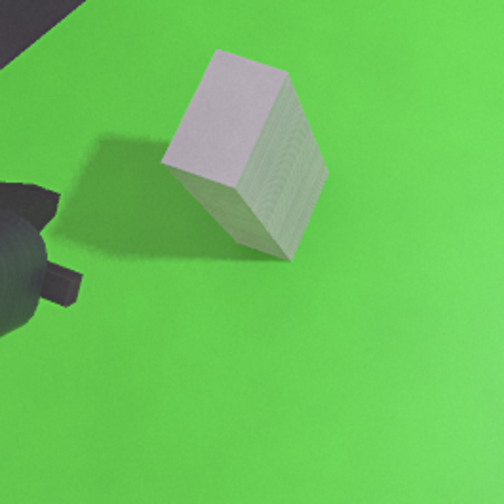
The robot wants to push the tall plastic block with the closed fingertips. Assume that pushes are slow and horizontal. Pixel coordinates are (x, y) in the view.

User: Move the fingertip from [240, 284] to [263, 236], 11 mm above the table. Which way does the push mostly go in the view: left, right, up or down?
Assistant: up

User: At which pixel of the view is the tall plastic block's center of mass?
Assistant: [258, 168]

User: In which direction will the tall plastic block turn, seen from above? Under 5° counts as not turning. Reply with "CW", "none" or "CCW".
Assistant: none
